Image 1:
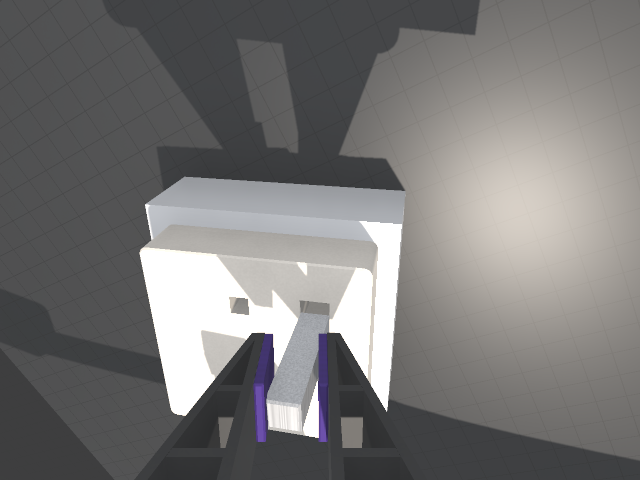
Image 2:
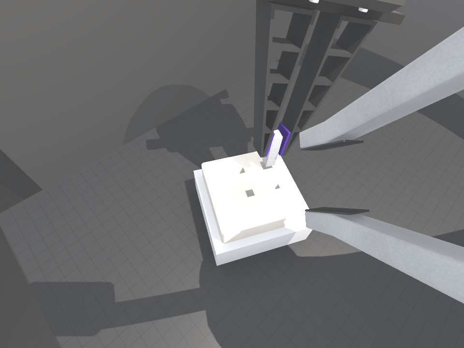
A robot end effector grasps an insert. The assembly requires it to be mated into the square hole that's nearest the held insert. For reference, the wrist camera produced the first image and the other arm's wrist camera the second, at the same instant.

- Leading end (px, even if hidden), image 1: (315, 324)
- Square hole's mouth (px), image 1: (314, 314)
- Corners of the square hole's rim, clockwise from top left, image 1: (299, 300), (329, 304), (329, 328), (300, 325)
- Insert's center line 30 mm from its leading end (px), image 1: (291, 394)
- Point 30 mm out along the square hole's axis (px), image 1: (290, 380)
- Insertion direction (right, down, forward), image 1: [0.20, -0.44, 0.88]
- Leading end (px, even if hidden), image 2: (268, 162)
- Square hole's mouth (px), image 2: (266, 164)
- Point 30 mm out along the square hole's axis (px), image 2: (271, 142)
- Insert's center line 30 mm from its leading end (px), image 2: (274, 140)
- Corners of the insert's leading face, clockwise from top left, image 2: (263, 160), (270, 158), (274, 165), (266, 166)
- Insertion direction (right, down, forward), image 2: [-0.04, 0.58, 0.81]
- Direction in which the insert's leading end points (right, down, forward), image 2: [-0.04, 0.58, 0.81]
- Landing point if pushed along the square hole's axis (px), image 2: (267, 165)
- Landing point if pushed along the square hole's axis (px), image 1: (318, 317)

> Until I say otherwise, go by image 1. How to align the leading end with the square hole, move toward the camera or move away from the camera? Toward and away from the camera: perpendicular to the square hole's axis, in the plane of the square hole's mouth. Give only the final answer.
Toward

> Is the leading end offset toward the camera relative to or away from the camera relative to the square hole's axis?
Away

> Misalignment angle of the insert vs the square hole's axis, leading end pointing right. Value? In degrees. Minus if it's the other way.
0.0

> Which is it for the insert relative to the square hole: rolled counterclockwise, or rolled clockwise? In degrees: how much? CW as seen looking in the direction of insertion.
Counterclockwise, 0.6°

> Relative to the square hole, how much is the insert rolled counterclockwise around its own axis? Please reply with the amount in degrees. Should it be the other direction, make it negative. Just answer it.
0.6

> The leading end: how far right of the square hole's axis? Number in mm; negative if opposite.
1

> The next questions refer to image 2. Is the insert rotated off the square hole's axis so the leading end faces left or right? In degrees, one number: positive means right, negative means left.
0.0

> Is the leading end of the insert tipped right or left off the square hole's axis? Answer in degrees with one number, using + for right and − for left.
0.0
